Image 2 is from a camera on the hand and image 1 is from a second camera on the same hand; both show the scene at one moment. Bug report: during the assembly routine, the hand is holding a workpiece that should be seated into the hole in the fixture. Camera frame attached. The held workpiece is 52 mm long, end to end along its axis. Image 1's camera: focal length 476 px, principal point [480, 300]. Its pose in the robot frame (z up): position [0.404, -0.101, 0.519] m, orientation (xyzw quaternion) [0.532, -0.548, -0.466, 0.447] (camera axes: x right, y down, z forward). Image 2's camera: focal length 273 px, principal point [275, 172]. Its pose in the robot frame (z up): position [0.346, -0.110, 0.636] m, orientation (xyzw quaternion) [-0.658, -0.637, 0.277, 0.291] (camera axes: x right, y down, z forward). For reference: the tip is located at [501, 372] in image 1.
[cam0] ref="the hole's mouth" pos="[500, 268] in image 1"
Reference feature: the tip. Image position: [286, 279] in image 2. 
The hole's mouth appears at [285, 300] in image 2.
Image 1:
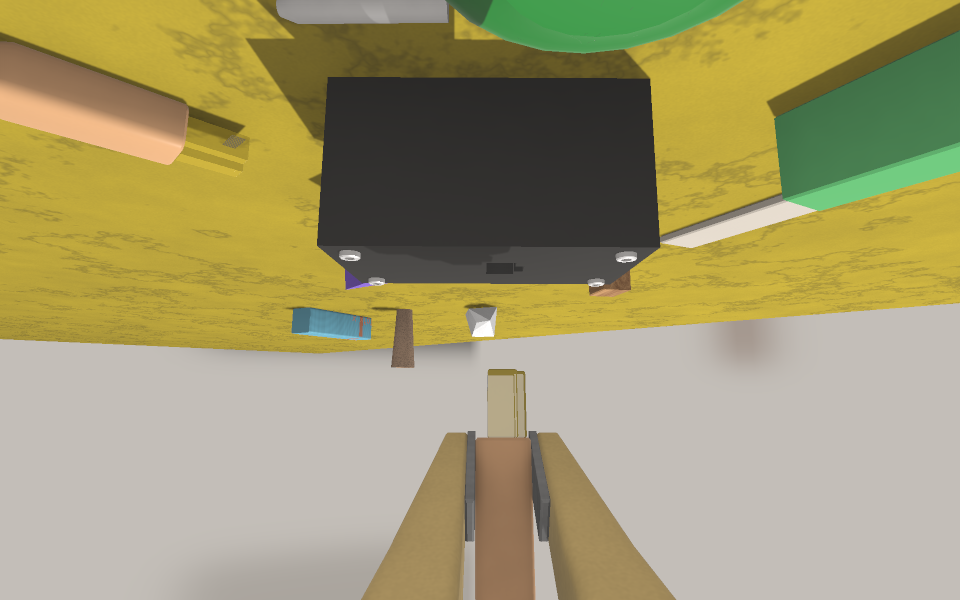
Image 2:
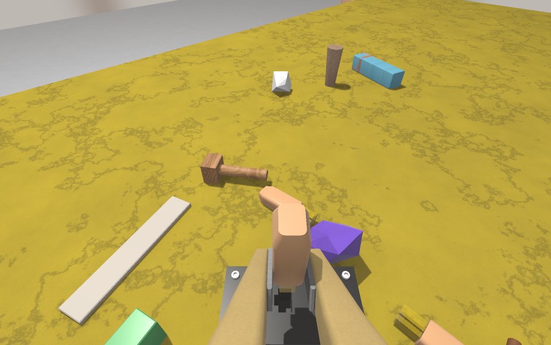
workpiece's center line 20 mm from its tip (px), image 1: [502, 460]
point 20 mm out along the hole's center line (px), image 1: [500, 348]
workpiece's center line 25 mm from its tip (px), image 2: [288, 255]
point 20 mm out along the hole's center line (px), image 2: [286, 282]
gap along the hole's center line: 25.8 mm
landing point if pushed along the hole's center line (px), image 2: [285, 302]
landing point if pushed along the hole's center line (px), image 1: [501, 267]

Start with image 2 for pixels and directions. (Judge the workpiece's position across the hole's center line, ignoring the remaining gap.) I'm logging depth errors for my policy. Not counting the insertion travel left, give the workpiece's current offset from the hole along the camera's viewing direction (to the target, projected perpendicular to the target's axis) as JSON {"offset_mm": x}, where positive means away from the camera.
{"offset_mm": -1.4}

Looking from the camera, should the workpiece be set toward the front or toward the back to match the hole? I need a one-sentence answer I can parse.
It should be set toward the back.

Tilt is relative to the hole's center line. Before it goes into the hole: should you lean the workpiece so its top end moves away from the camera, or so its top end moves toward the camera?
away

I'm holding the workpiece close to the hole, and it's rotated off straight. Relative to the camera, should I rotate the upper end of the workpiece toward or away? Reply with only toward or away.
away

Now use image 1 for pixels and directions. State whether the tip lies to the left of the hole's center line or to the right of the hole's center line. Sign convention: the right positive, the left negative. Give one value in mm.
+0.1
